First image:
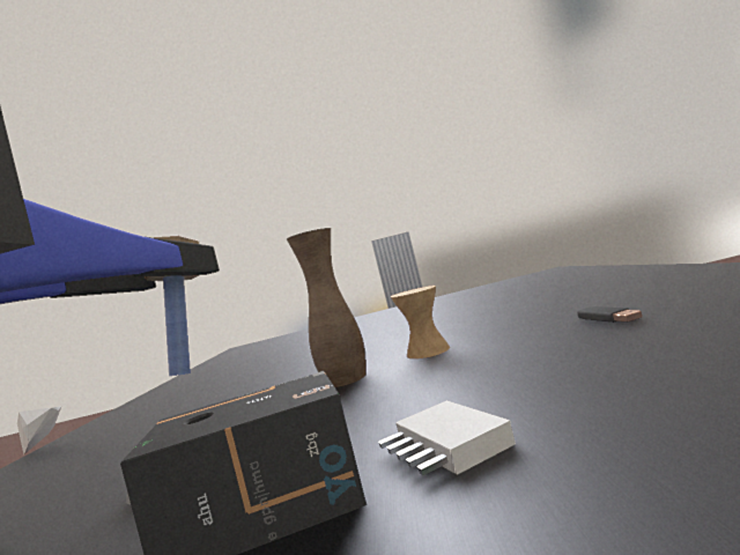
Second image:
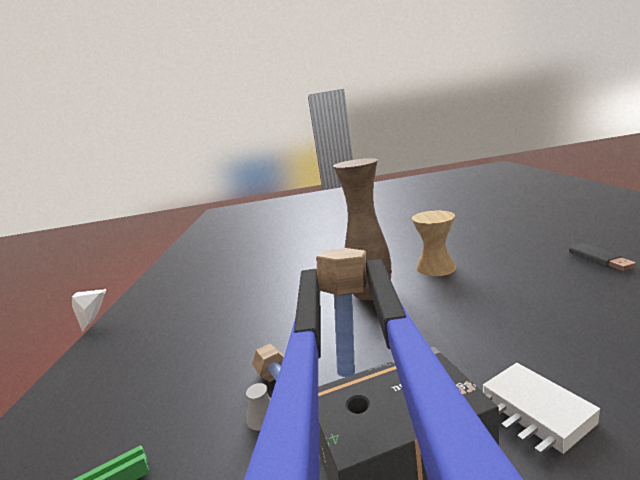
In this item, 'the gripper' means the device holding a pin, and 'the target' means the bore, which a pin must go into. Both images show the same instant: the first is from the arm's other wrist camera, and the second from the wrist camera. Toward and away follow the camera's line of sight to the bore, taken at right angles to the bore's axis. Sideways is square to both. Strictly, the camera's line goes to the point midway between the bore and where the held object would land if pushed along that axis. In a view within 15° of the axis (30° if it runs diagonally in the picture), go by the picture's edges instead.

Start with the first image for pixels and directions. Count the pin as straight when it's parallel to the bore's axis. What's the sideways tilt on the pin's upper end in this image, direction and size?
Right, 10°
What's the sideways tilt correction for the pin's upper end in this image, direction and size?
Left, 10°
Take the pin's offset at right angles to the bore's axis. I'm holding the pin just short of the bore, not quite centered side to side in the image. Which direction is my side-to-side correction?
Rightward.
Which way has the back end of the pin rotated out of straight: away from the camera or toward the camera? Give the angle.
Away from the camera, 5°
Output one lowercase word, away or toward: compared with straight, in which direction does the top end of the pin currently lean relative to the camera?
away
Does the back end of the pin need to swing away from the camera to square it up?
No
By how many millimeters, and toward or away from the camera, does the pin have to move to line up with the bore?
1.3 mm toward the camera.
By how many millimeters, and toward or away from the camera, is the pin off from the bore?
1.3 mm away from the camera.
